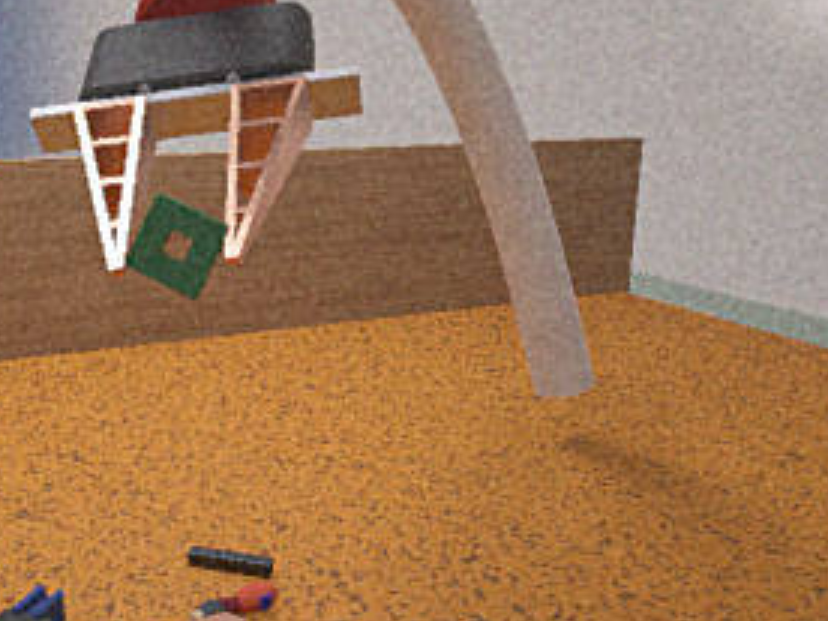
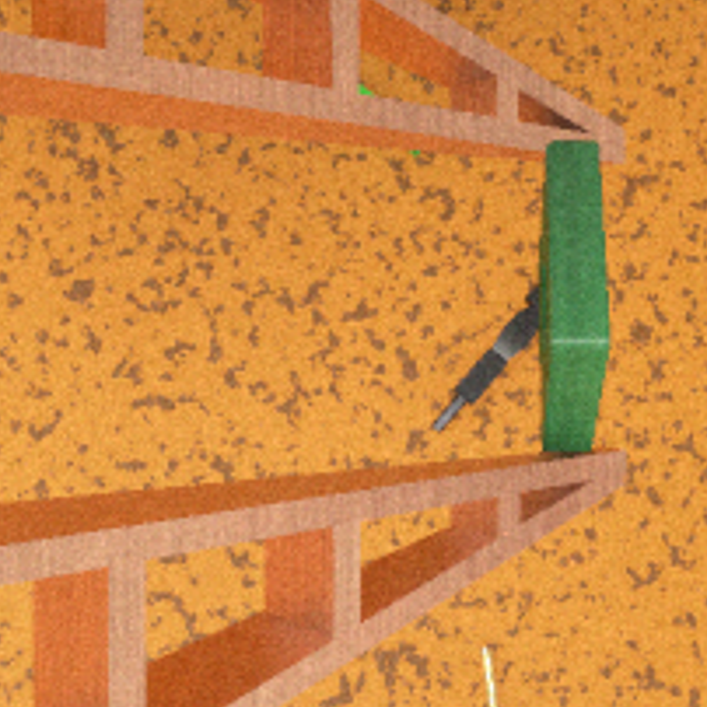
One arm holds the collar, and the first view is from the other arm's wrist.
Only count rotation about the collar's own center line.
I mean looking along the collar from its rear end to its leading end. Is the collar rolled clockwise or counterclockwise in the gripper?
Counterclockwise
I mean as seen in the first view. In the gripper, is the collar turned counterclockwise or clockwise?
Clockwise
